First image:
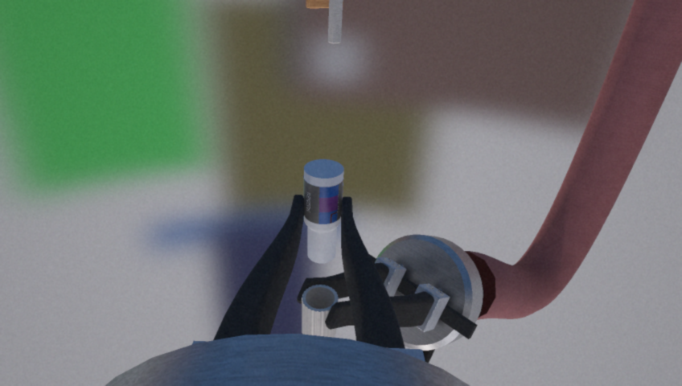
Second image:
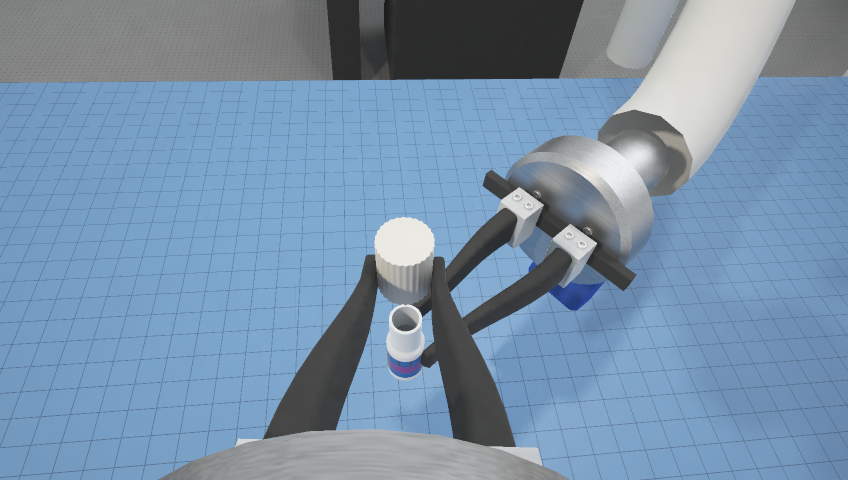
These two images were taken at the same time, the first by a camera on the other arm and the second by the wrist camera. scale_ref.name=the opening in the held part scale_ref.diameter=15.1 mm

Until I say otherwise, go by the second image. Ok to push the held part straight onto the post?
Yes. It's lined up and straight, so guide it straight on.
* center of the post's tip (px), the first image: [321, 254]
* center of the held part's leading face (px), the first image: [320, 297]
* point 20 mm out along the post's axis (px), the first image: [320, 285]
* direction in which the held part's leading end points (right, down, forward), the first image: [0.04, -0.85, -0.53]
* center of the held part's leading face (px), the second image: [404, 281]
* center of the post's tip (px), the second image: [405, 318]
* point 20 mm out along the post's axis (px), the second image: [405, 294]
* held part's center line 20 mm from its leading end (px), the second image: [404, 249]
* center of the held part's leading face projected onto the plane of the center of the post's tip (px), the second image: [404, 319]
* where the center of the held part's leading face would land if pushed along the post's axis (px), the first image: [321, 253]
